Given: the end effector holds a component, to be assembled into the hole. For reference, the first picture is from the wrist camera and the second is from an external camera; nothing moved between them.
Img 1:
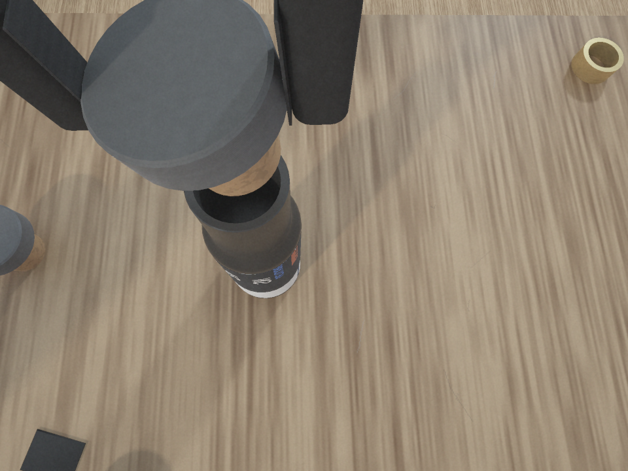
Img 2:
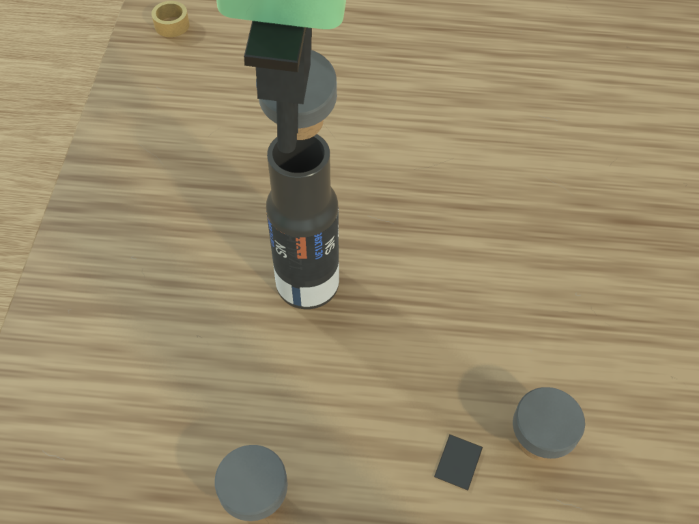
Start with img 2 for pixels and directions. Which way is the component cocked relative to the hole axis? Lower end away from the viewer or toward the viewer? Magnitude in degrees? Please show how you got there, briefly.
If it were straight, the component would be seen about 43° from end-on
It's seen about 32° from end-on
Its top leans 43 - 32 = 11° toward the viewer, so its lower end points away from the viewer
Answer: 11° away

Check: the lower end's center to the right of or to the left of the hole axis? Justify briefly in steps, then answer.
Lower end at [300, 119], hole at [298, 152]
Gap along the axis ≈ 23.1 mm
Pushed straight in, it lands at [302, 148]
Its miss has a component of 4.2 px to the right
Scale that way ≈ 1.77 px/mm
Offset = 4.2 / 1.77 = 2.4 mm
Answer: Right

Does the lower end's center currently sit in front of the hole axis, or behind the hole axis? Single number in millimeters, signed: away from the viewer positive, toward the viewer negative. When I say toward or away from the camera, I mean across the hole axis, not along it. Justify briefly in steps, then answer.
Img 2: lower end at [300, 119], hole at [298, 152]
Img 1: lower end at [237, 154], hole at [236, 181]
Let g be the gap along the axis, d the offset away from img 2's camera, and s the offset to the right in img 2
s ≈ 2.4 mm
In img 2 it looks 17.6 mm out along the axis: 0.66 g + 0.75 d = 17.6
In img 1 it looks 2.7 mm across the axis (right is positive): 0.99 d - 0.15 s = 2.7
Solving: g = 23.2 mm, d = 3.1 mm
Answer: 3.1

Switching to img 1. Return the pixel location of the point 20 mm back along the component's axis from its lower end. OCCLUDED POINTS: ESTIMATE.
[208, 116]

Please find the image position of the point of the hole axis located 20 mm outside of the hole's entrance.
[227, 153]

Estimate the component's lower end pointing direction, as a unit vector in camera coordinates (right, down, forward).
[0.16, 0.25, 0.95]

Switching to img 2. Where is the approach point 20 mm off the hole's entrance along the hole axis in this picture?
[296, 128]

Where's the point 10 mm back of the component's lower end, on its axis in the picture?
[299, 109]

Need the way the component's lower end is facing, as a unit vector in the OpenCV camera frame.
[0.00, 0.37, 0.93]

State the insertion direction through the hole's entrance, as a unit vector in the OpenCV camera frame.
[-0.01, 0.55, 0.84]

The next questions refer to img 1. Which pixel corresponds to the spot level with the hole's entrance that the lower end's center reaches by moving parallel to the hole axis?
[247, 186]
